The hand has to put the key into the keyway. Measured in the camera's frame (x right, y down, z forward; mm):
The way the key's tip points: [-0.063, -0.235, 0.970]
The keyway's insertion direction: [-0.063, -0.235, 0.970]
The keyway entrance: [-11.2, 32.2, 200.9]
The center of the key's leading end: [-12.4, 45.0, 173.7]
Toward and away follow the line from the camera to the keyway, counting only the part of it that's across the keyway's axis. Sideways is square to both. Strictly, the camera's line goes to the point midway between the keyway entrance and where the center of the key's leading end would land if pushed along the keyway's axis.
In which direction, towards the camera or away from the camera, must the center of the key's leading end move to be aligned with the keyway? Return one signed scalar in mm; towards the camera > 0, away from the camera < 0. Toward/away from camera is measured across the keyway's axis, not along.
6.1
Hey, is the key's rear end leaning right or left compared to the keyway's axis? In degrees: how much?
0.0°
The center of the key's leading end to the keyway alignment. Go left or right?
right
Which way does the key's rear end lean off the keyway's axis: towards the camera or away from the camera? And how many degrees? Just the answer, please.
0.0°
